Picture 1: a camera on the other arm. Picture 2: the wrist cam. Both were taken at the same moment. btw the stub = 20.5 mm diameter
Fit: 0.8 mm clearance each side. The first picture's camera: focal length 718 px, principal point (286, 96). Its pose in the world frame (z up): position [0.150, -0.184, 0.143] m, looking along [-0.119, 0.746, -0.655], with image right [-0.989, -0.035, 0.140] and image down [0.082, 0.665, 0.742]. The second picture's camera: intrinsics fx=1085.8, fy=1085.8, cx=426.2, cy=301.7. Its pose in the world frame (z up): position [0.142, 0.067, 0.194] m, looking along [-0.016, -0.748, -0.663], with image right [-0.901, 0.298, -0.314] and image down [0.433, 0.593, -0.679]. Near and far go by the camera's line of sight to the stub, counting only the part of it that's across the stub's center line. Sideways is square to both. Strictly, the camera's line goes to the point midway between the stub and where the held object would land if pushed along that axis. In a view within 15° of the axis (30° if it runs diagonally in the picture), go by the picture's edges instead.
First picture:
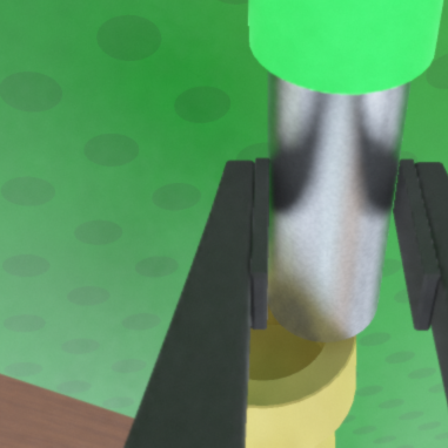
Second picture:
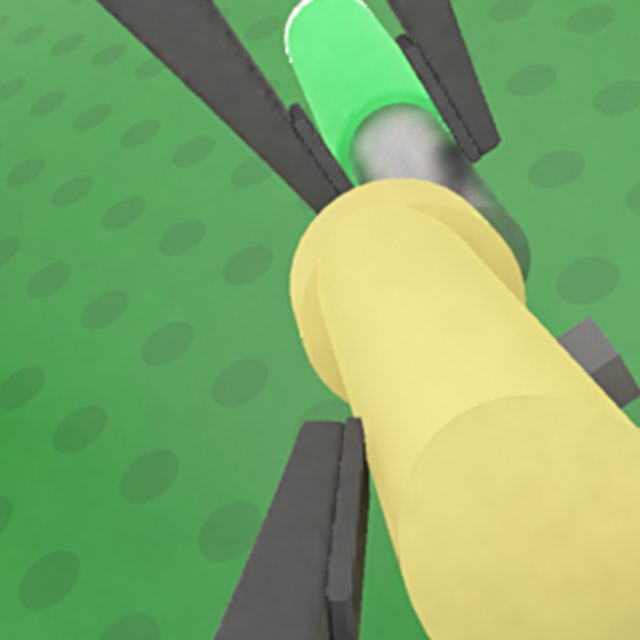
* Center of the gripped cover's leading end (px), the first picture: (266, 327)
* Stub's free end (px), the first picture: (322, 294)
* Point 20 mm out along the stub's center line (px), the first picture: (317, 357)
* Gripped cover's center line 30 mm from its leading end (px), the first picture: (274, 430)
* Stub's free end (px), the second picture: (467, 267)
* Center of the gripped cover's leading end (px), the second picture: (396, 281)
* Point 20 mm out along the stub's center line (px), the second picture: (503, 327)
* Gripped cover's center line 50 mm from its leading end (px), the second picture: (483, 430)
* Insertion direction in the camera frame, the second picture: [-0.22, -0.45, 0.87]
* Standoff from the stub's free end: 2.2 mm
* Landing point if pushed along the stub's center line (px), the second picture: (393, 275)
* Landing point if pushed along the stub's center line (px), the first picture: (266, 320)

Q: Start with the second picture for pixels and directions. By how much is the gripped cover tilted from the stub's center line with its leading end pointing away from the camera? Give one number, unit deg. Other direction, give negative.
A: 6

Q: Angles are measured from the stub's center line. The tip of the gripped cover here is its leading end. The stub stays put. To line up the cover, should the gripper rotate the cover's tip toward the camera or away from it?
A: Rotate the tip 6° toward the camera.

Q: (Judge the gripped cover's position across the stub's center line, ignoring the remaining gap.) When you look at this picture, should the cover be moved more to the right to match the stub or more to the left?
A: right

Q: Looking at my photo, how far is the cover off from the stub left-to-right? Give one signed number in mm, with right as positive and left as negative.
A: -10.7 mm
